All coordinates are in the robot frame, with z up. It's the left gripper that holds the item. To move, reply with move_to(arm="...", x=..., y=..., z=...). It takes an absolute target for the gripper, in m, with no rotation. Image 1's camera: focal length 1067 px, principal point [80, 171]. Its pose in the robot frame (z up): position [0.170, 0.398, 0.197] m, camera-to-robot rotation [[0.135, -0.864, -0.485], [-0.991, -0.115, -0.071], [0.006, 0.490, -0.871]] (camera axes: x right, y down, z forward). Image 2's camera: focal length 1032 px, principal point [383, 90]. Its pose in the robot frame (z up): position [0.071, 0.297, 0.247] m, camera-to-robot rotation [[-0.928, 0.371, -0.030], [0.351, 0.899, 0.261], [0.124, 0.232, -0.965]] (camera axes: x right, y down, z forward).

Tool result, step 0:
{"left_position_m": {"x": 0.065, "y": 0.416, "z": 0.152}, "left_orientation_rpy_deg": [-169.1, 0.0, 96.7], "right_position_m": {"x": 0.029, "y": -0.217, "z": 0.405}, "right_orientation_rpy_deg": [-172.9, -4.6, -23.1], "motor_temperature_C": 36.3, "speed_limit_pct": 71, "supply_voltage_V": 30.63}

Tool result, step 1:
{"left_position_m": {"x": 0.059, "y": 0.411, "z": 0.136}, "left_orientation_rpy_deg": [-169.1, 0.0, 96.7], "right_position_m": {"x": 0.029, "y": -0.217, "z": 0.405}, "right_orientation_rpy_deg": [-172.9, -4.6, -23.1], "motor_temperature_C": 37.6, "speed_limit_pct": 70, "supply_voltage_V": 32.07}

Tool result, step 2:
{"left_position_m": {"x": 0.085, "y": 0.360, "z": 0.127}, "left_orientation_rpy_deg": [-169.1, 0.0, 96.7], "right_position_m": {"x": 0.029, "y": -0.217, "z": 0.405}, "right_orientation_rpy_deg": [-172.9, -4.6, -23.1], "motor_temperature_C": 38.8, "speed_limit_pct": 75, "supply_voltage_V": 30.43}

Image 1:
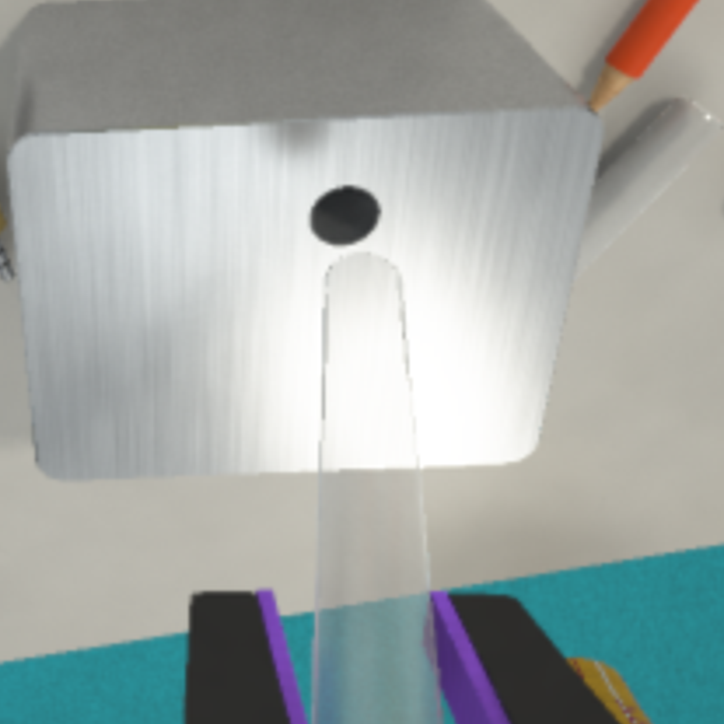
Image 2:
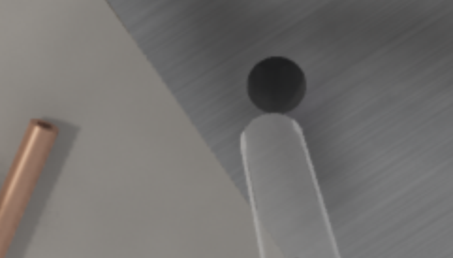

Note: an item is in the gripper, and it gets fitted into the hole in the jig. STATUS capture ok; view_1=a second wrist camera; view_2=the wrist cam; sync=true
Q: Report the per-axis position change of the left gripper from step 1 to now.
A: {"x": 0.026, "y": -0.051, "z": -0.009}
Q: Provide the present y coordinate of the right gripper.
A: -0.217
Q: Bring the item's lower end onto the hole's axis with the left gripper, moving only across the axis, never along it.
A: move_to(arm="left", x=0.082, y=0.357, z=0.127)
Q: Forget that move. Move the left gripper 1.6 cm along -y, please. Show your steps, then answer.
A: Now at {"x": 0.085, "y": 0.360, "z": 0.127}
Move by {"x": 0.000, "y": -0.016, "z": 0.000}
x: 0.085 + 0.000 = 0.085
y: 0.360 - 0.016 = 0.344
z: 0.127 + 0.000 = 0.127
Answer: move_to(arm="left", x=0.085, y=0.344, z=0.127)
